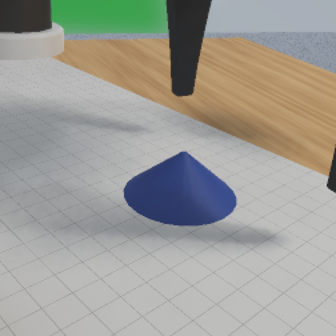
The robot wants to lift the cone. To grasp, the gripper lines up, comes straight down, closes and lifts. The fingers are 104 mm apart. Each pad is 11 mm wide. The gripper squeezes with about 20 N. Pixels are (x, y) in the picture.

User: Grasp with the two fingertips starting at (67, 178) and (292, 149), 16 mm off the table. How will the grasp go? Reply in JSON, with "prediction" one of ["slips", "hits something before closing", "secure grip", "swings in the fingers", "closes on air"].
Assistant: {"prediction": "slips"}
